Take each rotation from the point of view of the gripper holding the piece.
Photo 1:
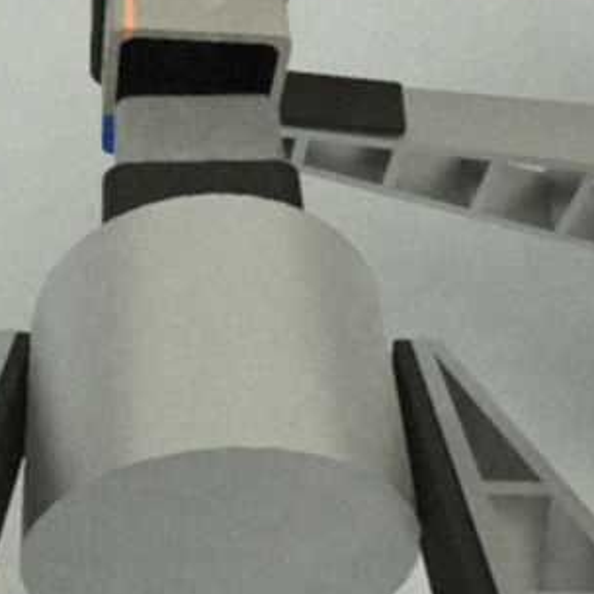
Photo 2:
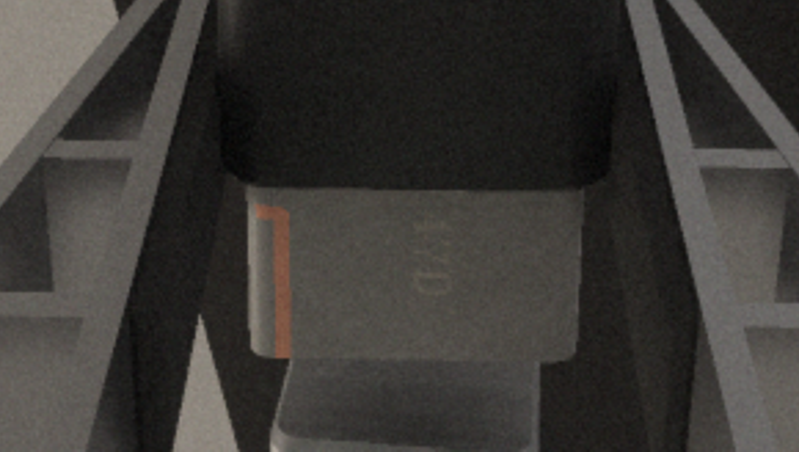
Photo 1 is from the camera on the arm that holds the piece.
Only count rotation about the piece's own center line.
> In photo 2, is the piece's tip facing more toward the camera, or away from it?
toward
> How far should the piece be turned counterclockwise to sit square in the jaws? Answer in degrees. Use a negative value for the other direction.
2
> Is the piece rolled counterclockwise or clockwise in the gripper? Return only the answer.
clockwise
